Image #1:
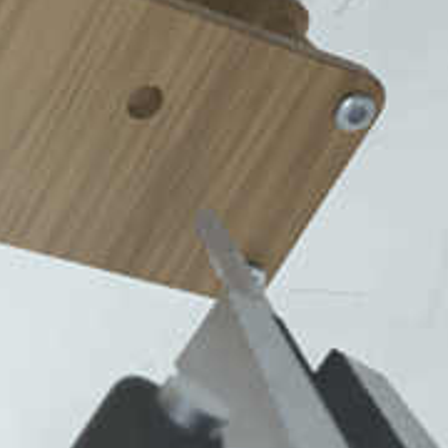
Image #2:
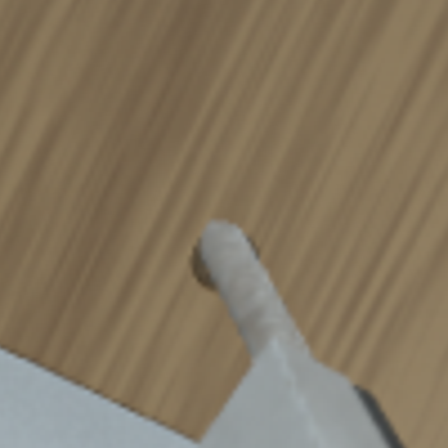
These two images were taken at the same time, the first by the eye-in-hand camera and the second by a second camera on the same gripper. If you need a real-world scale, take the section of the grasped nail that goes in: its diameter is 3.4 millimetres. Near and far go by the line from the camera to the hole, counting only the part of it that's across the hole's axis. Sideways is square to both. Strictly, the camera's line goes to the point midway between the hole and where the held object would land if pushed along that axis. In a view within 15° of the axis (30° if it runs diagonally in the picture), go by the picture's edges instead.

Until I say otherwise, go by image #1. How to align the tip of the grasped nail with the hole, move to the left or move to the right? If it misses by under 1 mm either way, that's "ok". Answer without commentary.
Right

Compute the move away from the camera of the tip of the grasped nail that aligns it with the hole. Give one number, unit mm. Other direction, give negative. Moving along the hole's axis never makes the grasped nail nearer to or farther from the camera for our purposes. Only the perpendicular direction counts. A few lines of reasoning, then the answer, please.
Leading end at [200, 211], hole at [145, 102]
Gap along the axis ≈ 22.9 mm
Pushed straight in, it lands at [141, 125]
Its miss has a component of 16.7 px further from the camera
Scale that way ≈ 5.66 px/mm
Offset = 16.7 / 5.66 = 3.0 mm
Answer: -3.0

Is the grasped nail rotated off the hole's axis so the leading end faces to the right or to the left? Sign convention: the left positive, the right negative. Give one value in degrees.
-1

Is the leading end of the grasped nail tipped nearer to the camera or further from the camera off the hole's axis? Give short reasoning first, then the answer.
Leading end at [200, 211]
30 mm back along its center line: [245, 292]
If it were straight, that would be at [297, 353]
The difference has a component of 67.0 px nearer to the camera
At about 6.31 px/mm, that's 67.0 / 6.31 = 10.6 mm
Its back end leans asin(10.6 / 30) = 21° that way, so its leading end points further from the camera
Answer: Further

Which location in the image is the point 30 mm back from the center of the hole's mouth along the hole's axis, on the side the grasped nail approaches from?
[225, 217]

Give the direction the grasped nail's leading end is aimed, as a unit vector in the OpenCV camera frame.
[0.00, -0.32, 0.95]

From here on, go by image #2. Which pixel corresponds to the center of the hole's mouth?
[225, 261]

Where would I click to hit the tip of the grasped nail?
[211, 223]

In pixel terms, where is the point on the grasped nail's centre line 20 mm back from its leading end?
[260, 317]

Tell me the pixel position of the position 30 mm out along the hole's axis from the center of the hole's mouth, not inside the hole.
[202, 278]

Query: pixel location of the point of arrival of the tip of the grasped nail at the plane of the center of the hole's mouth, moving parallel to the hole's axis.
[227, 216]
